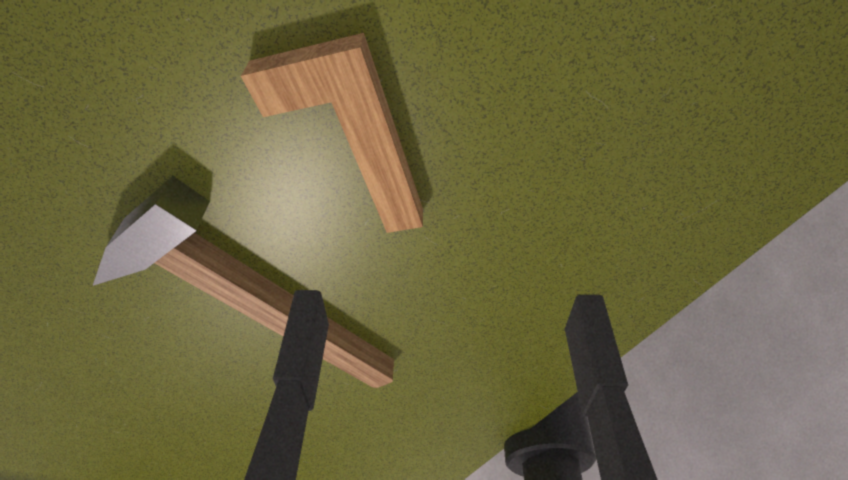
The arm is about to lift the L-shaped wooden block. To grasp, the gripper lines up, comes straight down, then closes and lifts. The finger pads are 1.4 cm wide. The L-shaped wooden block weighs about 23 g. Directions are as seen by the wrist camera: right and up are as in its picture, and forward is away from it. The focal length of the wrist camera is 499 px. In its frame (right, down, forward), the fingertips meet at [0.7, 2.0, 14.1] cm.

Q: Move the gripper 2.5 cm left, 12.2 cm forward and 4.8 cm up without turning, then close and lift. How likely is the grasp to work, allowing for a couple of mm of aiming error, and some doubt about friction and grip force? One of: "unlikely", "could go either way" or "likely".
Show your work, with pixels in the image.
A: Open fingertips: [324, 185] and [455, 187]
Their height above the table: 0.7 cm
Way in: clear.
The fingers overlap it by 0.7 cm from their tips.
Width at the pads: 2.3 cm
Once gripped, the pads press on it head-on.
Weight: about 23 g
Center of mass: [357, 131], 3.7 cm horizontally from the middle of where it's gripped
The pads can hold that.
Answer: likely
